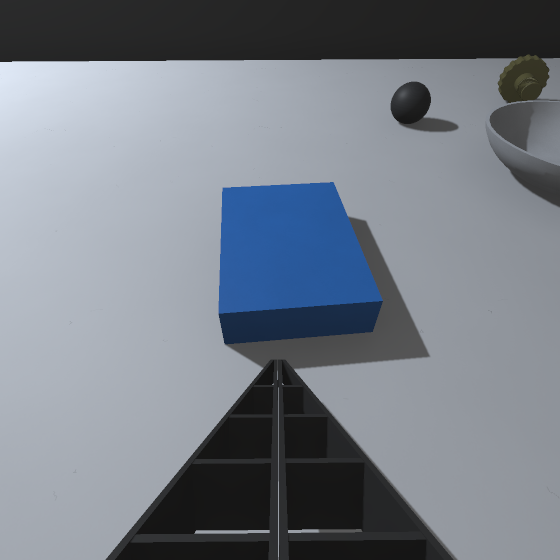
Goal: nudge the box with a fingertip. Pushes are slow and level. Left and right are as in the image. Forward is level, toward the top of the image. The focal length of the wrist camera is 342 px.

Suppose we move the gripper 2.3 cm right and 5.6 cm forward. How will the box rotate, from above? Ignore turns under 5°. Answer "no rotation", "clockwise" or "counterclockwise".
counterclockwise

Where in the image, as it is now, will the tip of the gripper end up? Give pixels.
(321, 279)

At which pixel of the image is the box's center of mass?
(287, 250)

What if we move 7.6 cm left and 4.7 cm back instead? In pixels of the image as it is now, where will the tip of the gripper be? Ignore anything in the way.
(50, 496)

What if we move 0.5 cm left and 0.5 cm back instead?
(266, 382)
